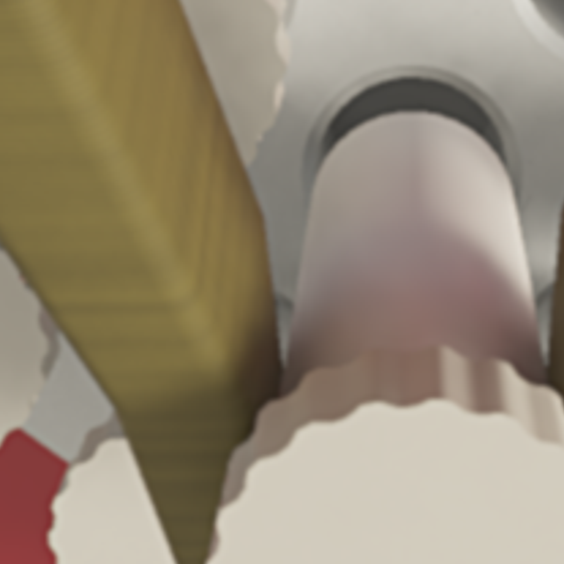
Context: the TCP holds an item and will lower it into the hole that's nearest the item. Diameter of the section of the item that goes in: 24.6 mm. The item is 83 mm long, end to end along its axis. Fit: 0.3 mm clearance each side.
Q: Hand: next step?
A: It's lined up and straight, so push it straight in.

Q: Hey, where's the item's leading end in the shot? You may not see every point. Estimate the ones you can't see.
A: [412, 210]

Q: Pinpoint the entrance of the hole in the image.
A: [412, 177]

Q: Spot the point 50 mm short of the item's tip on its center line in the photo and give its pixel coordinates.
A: [415, 389]

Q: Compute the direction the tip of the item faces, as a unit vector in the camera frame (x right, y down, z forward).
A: [-0.03, -0.52, 0.86]

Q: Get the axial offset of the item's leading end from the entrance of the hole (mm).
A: 14 mm

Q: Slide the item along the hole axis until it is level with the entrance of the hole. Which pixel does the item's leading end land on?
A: [411, 177]

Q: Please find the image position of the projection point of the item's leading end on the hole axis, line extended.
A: [413, 210]

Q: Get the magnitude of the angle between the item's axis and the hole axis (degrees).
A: 1°
